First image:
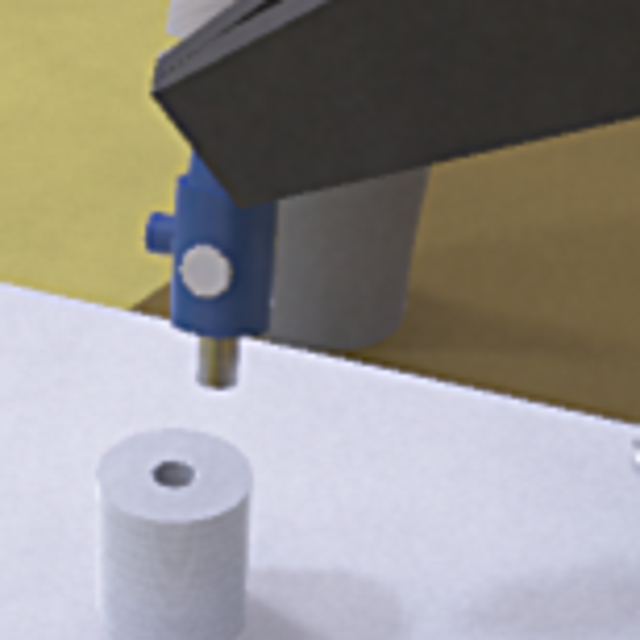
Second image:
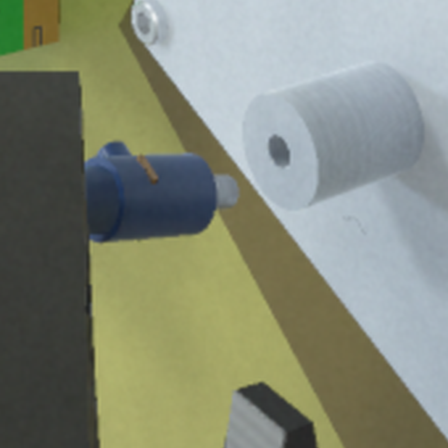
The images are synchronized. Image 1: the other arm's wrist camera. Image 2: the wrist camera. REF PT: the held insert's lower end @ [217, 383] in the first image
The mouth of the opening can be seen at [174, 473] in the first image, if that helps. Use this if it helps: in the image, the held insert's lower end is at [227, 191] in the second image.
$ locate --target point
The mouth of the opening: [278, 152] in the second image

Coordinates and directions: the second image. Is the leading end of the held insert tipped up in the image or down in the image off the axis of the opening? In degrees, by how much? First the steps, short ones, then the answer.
Leading end at [227, 191]
10 mm back along its center line: [153, 196]
If it were straight, that would be at [148, 219]
The difference has a component of 19.9 px up in the image
At about 9.93 px/mm, that's 19.9 / 9.93 = 2.0 mm
Its rear end leans asin(2.0 / 10) = 12° that way, so its leading end points down in the image
Answer: down, 12°
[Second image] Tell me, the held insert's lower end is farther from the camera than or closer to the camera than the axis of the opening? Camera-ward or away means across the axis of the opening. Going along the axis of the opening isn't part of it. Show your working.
The second image: leading end at [227, 191], opening at [278, 152]
The first image: leading end at [217, 383], opening at [174, 473]
Let g be the gap along the axis, d the offset away from the second image's camera, and s the offset downward in the second image
s ≈ 2.3 mm
In the second image it looks 6.4 mm out along the axis: 0.83 g + 0.56 d = 6.4
In the first image it looks 7.5 mm out along the axis: 0.8 g - 0.35 d - 0.48 s = 7.5
Solving: g = 9.6 mm, d = -2.7 mm
Answer: closer
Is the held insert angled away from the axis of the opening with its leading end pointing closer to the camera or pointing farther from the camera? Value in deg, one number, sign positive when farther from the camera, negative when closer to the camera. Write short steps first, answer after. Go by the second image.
If it were straight, the held insert would be seen about 59° from end-on
It's seen about 48° from end-on
Its rear end leans 59 - 48 = 11° closer to the camera, so its leading end points farther from the camera
Answer: 11
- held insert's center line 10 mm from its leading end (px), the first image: [223, 265]
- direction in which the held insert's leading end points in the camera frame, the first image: [-0.04, 0.91, 0.41]
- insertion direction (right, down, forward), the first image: [0.00, 0.77, 0.64]
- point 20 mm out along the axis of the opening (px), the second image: [126, 203]
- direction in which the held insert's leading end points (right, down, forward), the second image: [0.75, 0.01, 0.66]
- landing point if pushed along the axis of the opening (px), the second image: [298, 167]
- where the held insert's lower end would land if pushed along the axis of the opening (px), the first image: [214, 476]
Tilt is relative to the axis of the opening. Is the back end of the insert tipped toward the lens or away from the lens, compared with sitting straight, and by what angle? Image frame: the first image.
Away from the lens, 16°
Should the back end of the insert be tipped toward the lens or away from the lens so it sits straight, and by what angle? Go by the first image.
Toward the lens, 16°
